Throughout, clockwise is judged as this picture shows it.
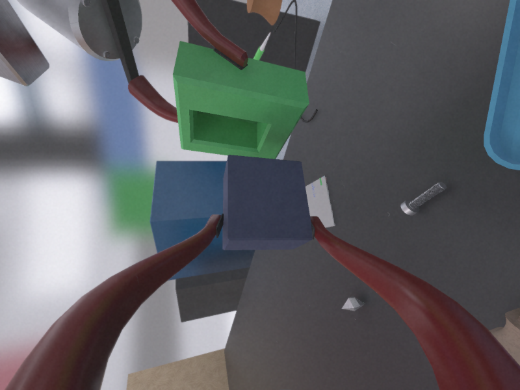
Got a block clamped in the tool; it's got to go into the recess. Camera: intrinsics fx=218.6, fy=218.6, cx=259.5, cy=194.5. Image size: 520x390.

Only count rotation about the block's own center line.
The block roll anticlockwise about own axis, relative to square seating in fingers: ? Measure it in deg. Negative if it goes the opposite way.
-13.5

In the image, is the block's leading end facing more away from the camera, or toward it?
Away
